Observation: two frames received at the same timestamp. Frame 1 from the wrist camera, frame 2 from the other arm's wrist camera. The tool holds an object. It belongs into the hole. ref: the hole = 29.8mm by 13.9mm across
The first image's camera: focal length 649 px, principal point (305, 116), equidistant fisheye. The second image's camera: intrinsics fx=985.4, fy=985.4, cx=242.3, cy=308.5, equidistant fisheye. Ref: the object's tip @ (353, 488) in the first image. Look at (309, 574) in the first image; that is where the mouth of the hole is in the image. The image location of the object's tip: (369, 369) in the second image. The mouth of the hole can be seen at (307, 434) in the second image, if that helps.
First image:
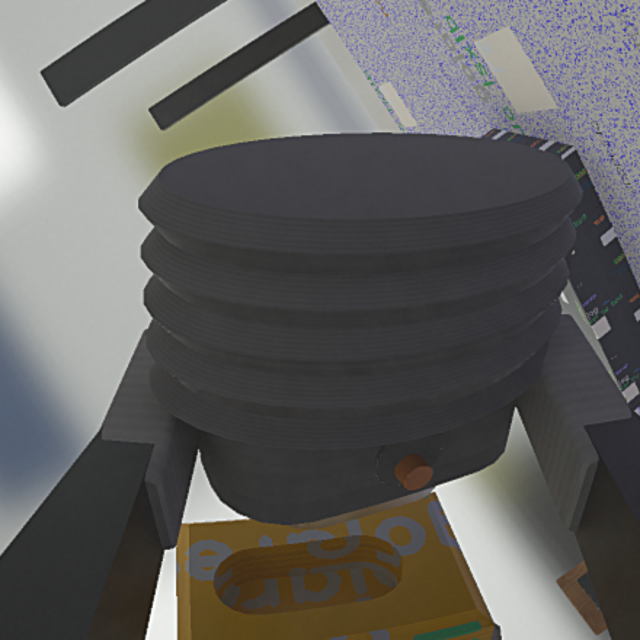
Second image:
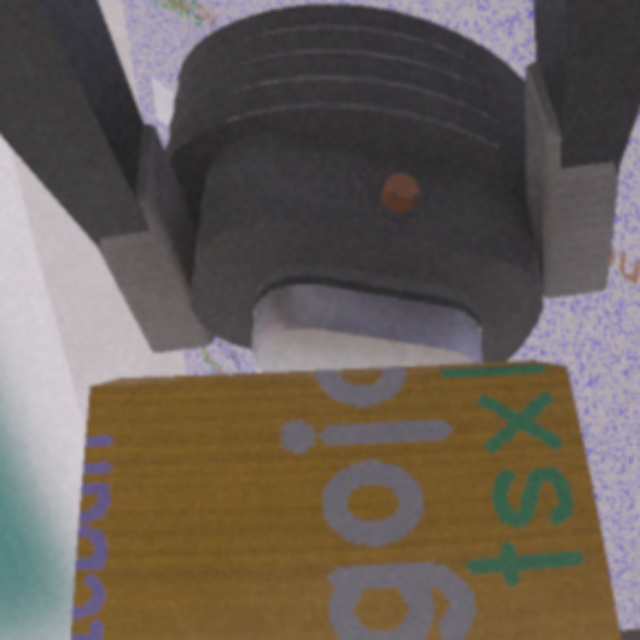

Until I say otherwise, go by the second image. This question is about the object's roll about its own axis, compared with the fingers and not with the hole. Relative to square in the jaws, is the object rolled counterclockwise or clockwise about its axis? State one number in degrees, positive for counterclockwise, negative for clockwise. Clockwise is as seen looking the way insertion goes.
22.6
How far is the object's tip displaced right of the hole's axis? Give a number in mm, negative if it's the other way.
7.7
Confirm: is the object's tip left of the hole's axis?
No
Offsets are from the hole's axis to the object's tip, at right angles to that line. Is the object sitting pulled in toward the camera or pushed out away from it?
Pushed out away from the camera, 7.1 mm.
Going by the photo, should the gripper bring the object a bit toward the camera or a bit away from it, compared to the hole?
A bit toward the camera, 7.1 mm.
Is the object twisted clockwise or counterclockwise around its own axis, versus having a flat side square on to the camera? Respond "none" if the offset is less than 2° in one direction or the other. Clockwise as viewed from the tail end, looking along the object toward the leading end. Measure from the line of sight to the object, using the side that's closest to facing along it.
Counterclockwise
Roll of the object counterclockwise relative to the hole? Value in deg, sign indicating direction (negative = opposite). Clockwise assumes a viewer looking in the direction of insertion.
13.1
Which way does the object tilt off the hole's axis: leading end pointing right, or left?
Left
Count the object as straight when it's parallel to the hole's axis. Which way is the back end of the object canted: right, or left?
It's canted right.
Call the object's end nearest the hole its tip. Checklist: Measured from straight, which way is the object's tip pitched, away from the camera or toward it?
The tip is pitched 2.1° toward the camera.
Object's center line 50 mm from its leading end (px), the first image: (381, 178)
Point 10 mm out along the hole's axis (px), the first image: (307, 536)
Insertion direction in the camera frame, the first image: [0.03, 0.97, 0.24]
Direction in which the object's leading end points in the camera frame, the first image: [-0.04, 0.98, 0.19]
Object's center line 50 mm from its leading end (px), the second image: (362, 105)
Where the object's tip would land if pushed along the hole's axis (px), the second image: (377, 459)
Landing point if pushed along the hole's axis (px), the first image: (352, 537)
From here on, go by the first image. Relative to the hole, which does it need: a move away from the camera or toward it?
toward
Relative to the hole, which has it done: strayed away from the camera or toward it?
away
